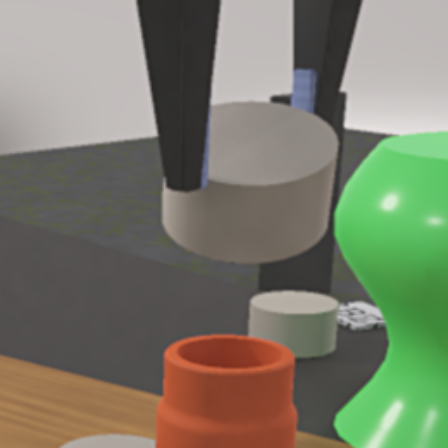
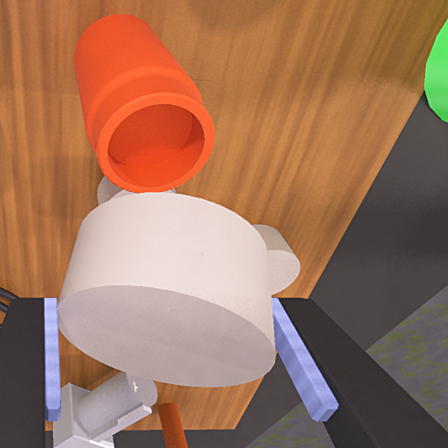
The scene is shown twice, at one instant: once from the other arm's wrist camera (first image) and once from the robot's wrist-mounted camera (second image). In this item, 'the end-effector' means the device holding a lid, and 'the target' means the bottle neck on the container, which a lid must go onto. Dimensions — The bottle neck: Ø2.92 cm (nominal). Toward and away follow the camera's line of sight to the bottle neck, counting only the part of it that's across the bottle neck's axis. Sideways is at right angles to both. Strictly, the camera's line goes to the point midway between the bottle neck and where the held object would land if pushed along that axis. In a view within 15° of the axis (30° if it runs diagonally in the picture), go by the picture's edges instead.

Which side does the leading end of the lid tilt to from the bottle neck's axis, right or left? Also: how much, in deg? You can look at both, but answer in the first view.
1° left

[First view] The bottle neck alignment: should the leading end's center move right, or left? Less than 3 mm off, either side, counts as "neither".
neither

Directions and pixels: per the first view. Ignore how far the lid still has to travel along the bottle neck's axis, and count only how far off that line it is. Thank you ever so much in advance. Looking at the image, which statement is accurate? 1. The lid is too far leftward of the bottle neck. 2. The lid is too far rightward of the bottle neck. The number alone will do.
2

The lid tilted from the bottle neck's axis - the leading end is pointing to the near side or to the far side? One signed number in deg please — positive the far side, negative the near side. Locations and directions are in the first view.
21

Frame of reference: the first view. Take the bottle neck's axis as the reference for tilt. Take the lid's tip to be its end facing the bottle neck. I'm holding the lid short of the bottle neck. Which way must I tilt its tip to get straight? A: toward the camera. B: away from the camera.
A

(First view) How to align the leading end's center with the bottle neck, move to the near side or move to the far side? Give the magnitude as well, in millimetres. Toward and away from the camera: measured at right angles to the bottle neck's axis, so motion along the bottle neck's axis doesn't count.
6.2 mm to the far side
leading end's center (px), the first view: (244,218)
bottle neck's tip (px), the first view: (229,352)
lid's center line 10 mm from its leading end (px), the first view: (247,177)
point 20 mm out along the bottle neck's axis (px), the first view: (234,266)
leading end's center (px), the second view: (166,252)
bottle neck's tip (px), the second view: (155,148)
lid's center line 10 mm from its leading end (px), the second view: (160,298)
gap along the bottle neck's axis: 32.0 mm
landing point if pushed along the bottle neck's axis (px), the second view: (135,164)
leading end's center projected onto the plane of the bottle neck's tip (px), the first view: (236,361)
